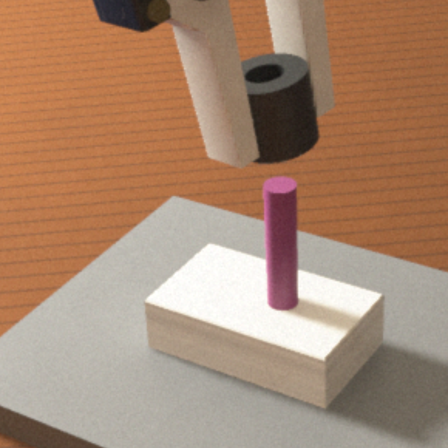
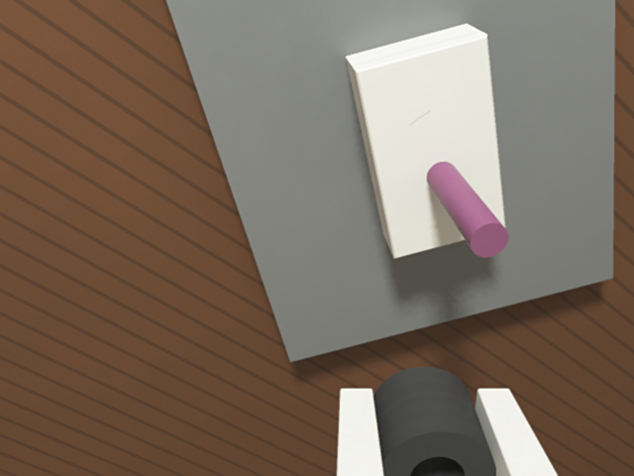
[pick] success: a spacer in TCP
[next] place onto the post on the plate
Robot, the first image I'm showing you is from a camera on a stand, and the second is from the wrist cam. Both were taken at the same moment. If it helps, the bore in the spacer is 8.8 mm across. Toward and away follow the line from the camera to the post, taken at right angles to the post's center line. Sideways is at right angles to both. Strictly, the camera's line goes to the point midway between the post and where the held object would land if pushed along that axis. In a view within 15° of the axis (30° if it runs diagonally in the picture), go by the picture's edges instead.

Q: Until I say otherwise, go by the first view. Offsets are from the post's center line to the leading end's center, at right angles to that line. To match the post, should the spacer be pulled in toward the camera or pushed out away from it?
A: Pushed out
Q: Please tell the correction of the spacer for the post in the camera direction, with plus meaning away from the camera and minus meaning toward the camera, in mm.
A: +28 mm
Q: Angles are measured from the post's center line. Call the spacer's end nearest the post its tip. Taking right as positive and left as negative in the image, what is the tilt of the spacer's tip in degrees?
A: 8°
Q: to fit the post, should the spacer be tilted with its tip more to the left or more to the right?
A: left
